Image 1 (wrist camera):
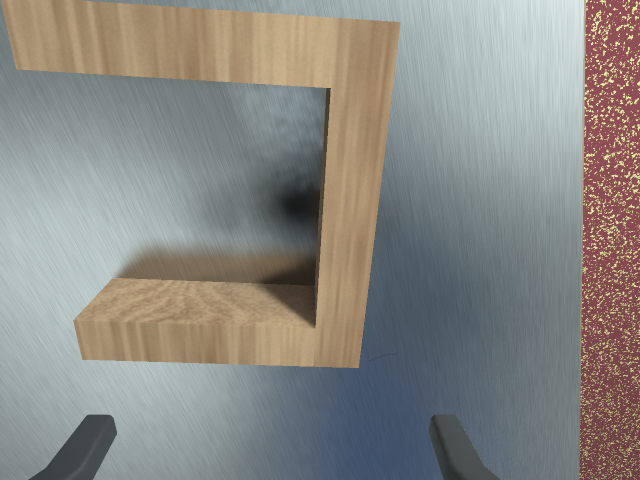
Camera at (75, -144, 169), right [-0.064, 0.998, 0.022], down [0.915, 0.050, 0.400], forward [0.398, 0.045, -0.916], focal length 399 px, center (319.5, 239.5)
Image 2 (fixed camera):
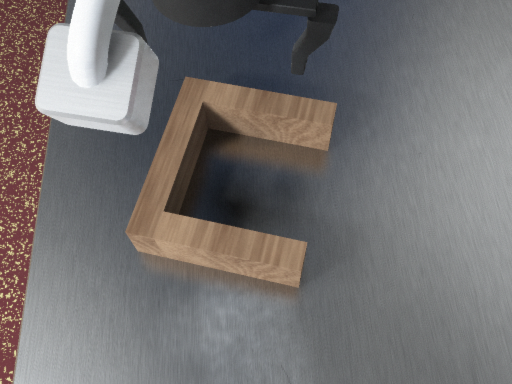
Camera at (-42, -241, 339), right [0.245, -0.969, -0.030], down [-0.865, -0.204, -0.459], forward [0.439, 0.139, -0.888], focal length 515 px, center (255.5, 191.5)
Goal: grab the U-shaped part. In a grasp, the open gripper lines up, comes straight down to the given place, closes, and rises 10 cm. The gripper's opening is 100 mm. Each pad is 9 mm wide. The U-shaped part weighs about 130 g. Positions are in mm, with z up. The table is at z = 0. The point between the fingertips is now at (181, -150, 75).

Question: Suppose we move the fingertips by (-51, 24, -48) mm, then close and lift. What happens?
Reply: It's held firmly, and lifts cleanly.

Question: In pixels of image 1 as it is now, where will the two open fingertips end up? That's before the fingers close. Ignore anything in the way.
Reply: (217, 223) and (479, 227)

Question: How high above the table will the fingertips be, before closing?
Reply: 28 mm
